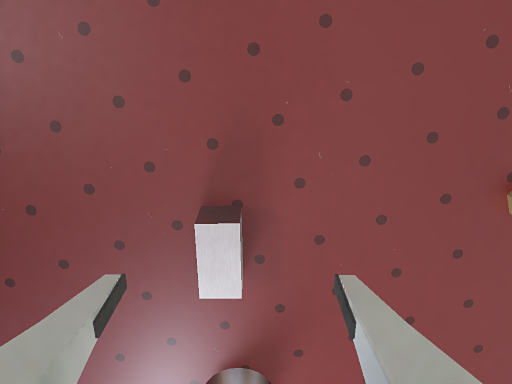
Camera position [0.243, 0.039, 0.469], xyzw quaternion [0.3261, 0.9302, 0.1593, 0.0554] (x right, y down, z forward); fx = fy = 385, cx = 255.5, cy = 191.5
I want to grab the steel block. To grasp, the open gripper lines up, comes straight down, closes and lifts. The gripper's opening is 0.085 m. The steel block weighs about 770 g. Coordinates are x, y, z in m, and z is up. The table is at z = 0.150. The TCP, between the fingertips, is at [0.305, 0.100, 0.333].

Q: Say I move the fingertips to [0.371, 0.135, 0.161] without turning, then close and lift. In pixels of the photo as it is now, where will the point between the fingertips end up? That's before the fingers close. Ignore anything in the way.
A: [211, 240]

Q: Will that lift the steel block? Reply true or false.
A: true
